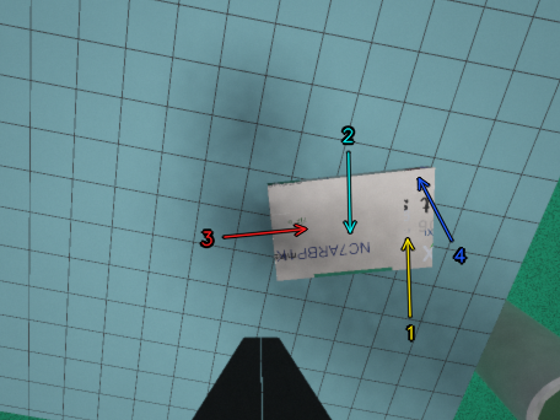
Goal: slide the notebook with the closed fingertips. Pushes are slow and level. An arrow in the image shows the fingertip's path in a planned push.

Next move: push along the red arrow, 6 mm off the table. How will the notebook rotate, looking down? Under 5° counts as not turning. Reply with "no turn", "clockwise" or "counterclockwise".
no turn
